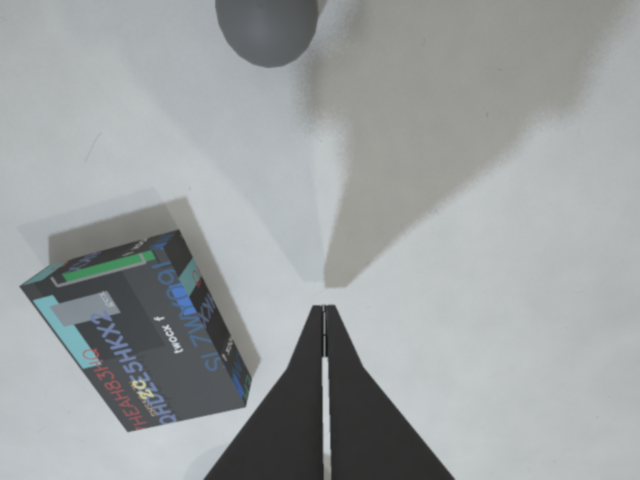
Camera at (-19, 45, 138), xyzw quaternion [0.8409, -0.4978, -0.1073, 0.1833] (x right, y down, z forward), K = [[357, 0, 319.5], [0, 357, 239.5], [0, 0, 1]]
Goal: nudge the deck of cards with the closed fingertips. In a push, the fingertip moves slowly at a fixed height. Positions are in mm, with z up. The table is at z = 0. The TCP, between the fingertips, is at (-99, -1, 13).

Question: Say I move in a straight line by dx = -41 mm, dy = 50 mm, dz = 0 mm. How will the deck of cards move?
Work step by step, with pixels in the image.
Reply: The push goes from (324, 314) to (180, 337).
In the image, it goes mostly left.
The center of mass is at (151, 338). Projected to the push's height, it's at (147, 344).
The push's line passes through the center of mass.
Pushing left, through the center of mass, slides it with almost no turn.
Answer: It slides along with almost no turn.

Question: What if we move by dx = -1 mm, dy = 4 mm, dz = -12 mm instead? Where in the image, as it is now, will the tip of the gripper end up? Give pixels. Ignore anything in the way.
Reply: (315, 296)

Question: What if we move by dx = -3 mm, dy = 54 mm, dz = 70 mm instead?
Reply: (106, 420)
